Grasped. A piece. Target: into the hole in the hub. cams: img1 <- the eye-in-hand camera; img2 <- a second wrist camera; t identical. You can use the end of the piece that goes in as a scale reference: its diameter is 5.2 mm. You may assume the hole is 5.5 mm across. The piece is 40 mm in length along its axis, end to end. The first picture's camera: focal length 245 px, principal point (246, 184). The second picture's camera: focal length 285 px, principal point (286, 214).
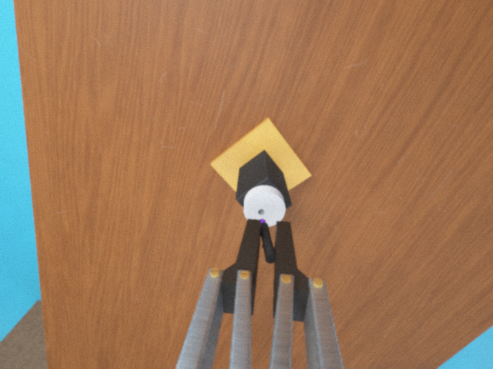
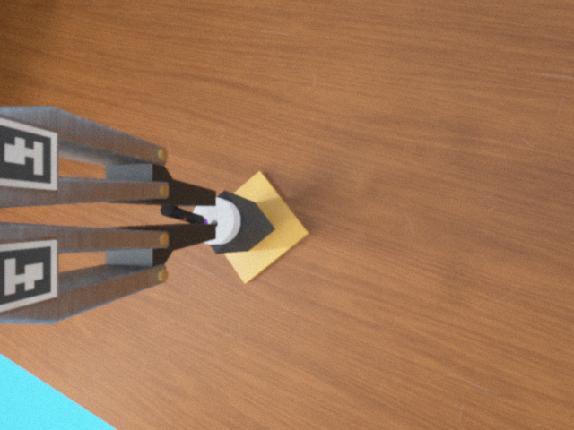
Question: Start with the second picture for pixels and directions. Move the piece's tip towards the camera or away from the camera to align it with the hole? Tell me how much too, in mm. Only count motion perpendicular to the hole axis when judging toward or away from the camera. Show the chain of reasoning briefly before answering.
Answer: The second picture: leading end at (206, 222), hole at (214, 223)
The first picture: leading end at (261, 219), hole at (261, 212)
Let g be the gap along the axis, d the offset away from the second picture's camera, and s the offset downward in the second picture
s ≈ 0.0 mm
In the second picture it looks 5.1 mm out along the axis: 0.48 g + 0.88 d = 5.1
In the first picture it looks 5.7 mm out along the axis: 0.56 g - 0.81 d - 0.16 s = 5.7
Solving: g = 10.4 mm, d = 0.1 mm
Final answer: 0.1 mm towards
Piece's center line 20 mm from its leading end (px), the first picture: (266, 237)
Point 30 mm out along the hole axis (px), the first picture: (262, 237)
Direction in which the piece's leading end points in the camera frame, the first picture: [-0.08, -0.45, 0.89]
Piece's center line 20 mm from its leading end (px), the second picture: (188, 216)
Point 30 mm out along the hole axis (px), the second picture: (189, 220)
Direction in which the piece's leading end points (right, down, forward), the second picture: [0.24, 0.20, 0.95]
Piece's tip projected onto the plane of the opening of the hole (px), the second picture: (214, 223)
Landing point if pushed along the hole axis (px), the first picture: (261, 211)
